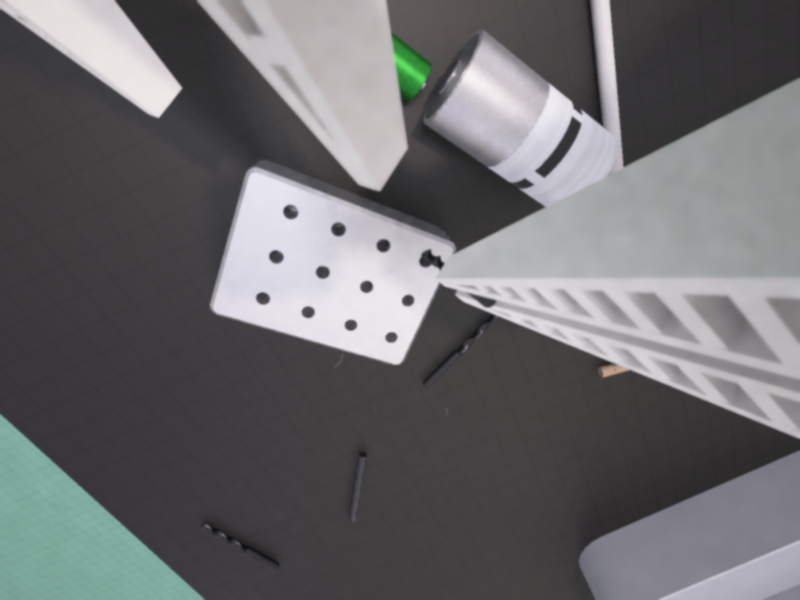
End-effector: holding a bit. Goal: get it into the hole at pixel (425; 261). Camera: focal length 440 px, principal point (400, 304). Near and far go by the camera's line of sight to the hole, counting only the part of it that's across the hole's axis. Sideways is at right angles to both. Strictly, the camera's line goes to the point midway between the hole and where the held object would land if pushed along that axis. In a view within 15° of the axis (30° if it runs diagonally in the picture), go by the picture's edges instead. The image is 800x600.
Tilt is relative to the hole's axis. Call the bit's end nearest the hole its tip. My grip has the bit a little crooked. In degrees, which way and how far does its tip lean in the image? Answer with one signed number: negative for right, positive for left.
7.9°
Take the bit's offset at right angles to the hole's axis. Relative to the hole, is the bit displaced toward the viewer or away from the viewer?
Toward the viewer
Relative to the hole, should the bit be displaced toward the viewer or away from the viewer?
Away from the viewer
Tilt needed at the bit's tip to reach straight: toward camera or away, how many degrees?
Toward, 1.7°
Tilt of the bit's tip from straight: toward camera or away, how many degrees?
Away, 1.7°
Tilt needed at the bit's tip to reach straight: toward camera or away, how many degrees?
Toward, 1.7°
